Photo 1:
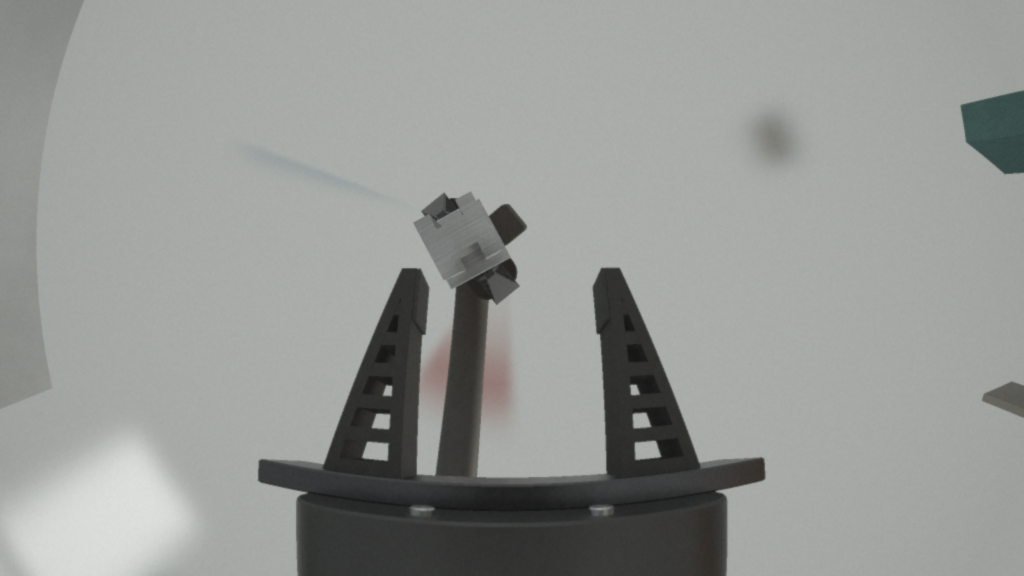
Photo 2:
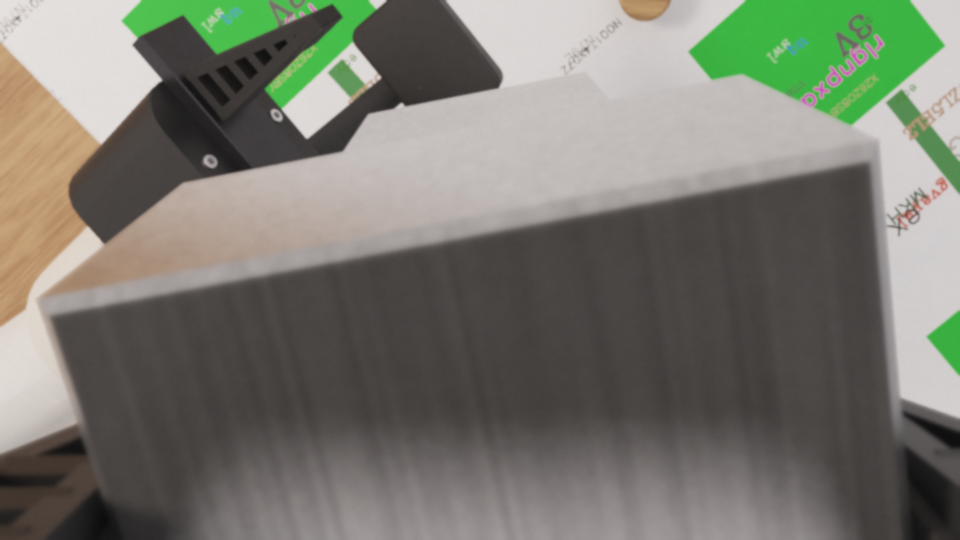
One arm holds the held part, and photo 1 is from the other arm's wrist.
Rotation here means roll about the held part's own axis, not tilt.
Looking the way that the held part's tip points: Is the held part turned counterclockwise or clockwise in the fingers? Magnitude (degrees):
11° counterclockwise
